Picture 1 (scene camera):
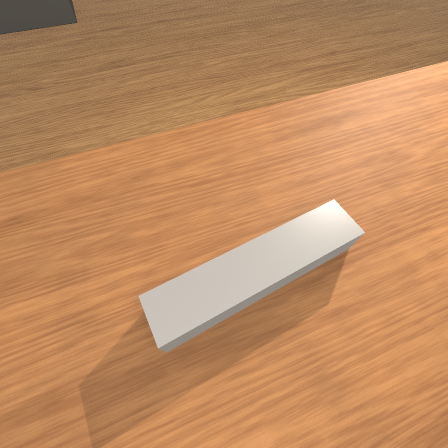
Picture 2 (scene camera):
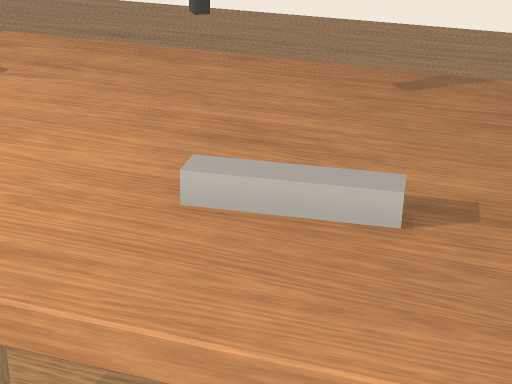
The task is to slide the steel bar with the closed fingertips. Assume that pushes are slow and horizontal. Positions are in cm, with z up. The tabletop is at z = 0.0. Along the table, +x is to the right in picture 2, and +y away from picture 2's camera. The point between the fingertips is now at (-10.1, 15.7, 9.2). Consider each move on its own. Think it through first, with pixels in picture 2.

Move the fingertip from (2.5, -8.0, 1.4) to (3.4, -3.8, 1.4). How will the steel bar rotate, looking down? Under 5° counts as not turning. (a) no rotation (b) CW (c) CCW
Center of mass: (292, 189)
Path: (381, 218) to (386, 191)
Looking along the push, its line passes 6.1 cm right of the center of mass.
Pushing on the right turns it counterclockwise.
Answer: c

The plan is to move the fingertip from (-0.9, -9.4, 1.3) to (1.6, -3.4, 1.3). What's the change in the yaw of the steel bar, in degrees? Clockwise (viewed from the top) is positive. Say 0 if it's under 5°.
Center of mass: (292, 189)
Path: (327, 229) to (358, 190)
Looking along the push, its line passes 4.0 cm right of the center of mass.
Pushing on the right turns it counterclockwise.
Answer: -27
